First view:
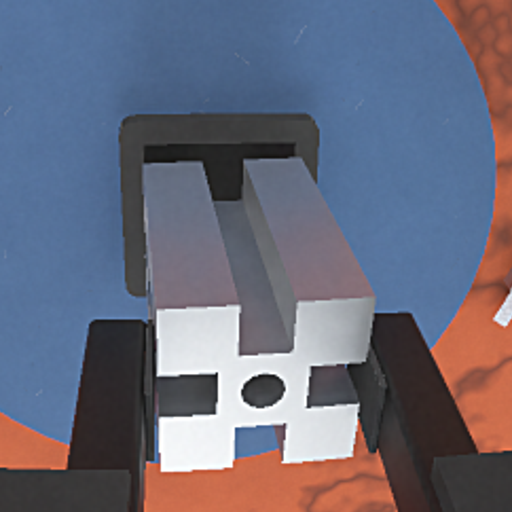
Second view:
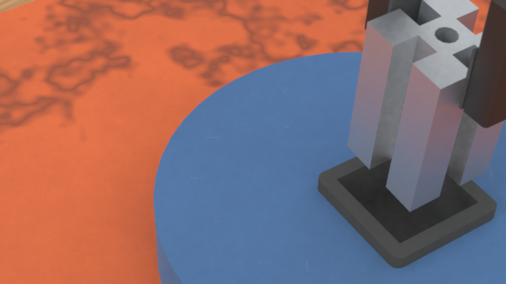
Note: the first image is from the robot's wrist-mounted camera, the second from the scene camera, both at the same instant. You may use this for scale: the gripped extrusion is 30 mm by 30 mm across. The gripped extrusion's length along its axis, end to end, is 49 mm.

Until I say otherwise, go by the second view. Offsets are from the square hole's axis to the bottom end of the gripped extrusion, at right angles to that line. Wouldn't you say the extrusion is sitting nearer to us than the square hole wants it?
No
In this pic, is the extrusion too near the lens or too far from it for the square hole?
Too far
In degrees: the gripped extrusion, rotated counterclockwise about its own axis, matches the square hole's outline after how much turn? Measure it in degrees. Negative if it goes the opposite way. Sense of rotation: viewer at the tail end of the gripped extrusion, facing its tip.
0
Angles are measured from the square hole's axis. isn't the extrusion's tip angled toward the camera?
no
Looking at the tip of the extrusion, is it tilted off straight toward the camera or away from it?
Away
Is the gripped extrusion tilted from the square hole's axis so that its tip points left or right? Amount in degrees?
Left, 2 deg
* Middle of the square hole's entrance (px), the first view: (219, 212)
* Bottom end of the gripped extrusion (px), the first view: (221, 231)
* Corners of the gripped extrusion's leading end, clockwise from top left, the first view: (142, 163), (301, 157), (292, 292), (146, 300)
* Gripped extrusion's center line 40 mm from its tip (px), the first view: (253, 354)
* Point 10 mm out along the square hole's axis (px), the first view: (222, 234)
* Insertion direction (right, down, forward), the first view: [0.01, -0.43, 0.90]
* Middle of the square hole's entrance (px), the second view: (406, 190)
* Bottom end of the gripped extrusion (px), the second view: (416, 158)
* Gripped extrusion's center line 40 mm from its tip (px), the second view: (440, 60)
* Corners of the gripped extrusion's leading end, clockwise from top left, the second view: (347, 145), (423, 109), (487, 171), (409, 212)
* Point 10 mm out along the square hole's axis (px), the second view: (411, 167)
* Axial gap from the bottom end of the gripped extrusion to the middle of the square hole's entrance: 13 mm
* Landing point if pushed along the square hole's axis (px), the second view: (411, 187)
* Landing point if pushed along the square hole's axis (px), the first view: (218, 204)
